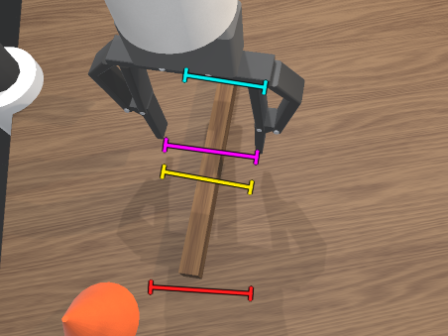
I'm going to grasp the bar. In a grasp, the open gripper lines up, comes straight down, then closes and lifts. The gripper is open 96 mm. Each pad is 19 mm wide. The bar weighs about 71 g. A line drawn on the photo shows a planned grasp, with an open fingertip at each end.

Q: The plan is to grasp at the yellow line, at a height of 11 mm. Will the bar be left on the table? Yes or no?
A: No
